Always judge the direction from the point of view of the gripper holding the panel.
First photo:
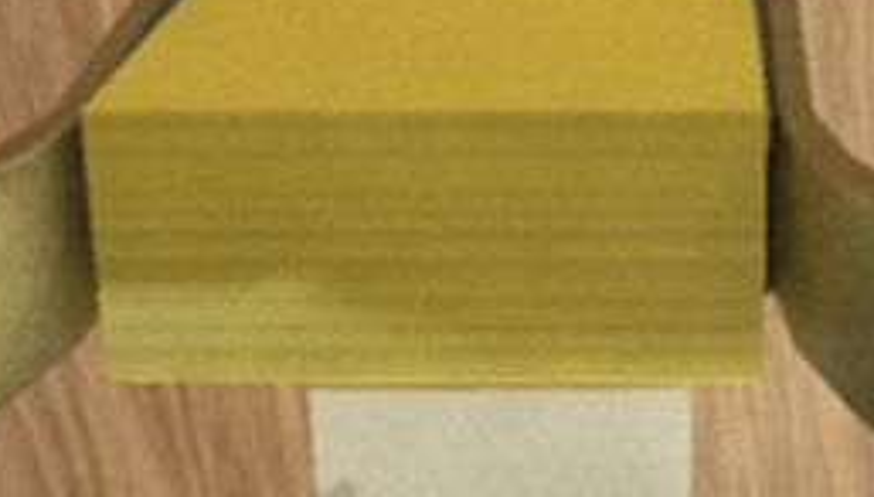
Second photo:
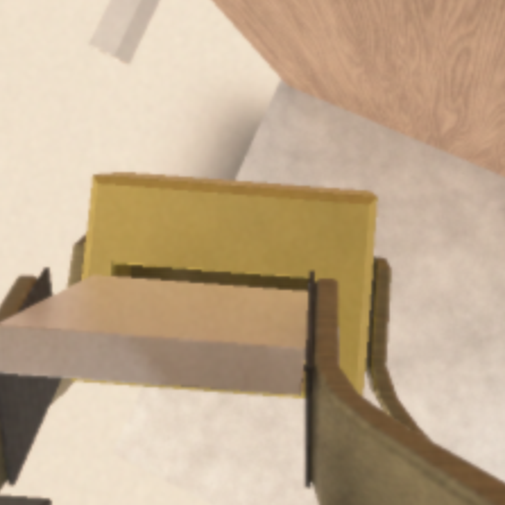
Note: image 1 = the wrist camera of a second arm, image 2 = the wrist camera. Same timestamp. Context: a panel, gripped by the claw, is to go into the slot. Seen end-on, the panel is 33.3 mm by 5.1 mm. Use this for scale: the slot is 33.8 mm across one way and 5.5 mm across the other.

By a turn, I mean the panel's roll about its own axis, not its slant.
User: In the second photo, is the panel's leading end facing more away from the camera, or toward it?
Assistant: away
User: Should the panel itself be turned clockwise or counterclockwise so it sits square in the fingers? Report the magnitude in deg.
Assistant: counterclockwise, 4°
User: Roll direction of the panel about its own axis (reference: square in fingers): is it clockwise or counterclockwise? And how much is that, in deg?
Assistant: clockwise, 4°
